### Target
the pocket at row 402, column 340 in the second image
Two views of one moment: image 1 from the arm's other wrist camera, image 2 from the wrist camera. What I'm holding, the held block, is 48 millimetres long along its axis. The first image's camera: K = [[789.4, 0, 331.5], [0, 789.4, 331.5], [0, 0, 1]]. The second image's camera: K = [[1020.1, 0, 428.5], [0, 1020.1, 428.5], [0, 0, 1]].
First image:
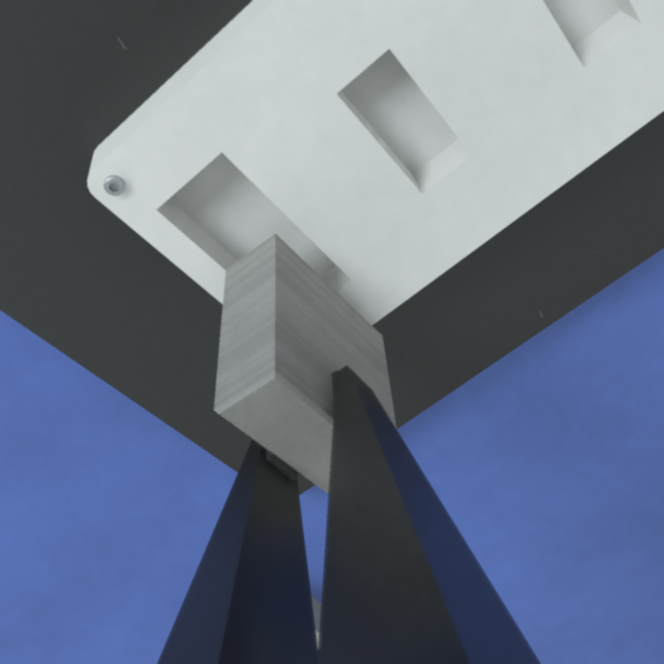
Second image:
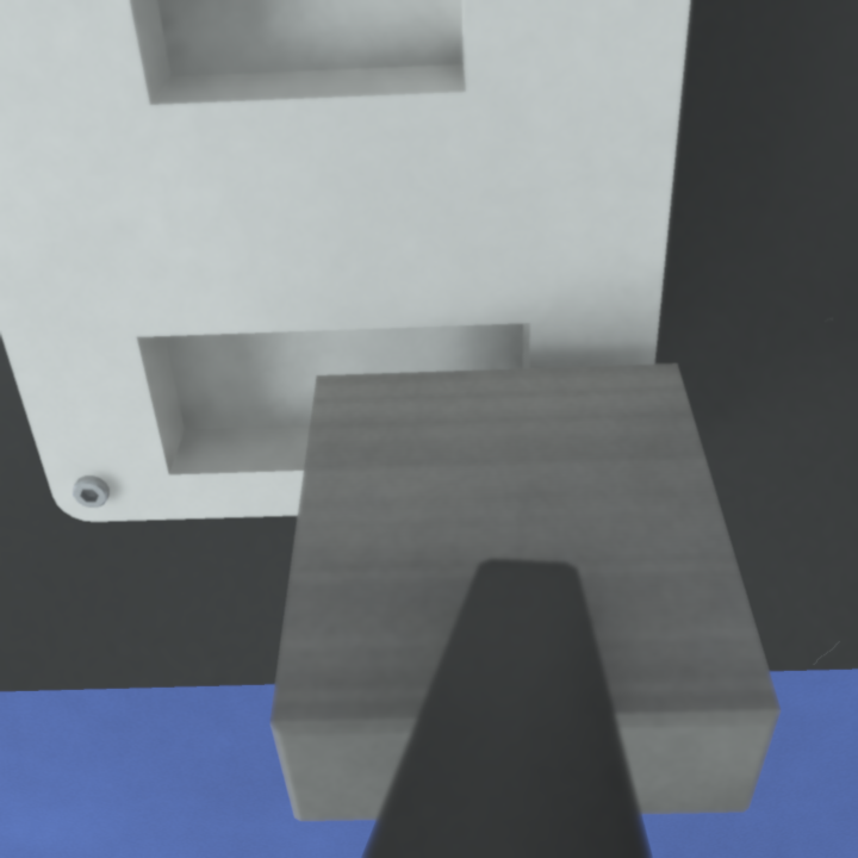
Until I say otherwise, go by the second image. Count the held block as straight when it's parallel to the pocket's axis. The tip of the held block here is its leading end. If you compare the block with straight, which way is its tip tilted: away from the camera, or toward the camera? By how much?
Toward the camera, 7 degrees
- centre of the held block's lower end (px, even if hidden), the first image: (307,302)
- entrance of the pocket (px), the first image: (258,246)
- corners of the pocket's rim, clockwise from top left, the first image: (156,209), (221,152), (351,279), (290,326)
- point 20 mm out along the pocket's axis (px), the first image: (265,292)
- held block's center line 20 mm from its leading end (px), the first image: (309,355)
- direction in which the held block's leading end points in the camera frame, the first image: [-0.05, -0.65, 0.76]
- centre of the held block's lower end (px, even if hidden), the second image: (495,416)
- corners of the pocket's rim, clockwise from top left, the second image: (136,336), (530,323), (527,463), (168,474)
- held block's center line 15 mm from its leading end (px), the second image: (502,503)
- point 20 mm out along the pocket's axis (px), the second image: (326,503)
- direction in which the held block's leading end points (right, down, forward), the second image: [0.00, -0.66, 0.75]
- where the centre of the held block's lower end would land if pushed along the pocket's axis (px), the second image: (494,405)
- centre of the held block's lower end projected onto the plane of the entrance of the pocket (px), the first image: (306,296)
